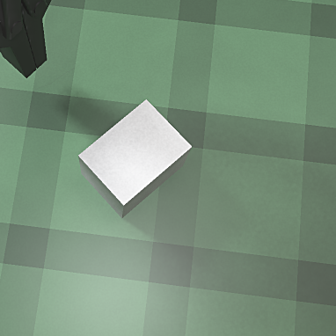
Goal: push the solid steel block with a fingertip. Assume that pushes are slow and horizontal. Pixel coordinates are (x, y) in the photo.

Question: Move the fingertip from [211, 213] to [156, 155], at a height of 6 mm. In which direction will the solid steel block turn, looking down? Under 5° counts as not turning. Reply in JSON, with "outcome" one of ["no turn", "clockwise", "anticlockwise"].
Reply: {"outcome": "anticlockwise"}
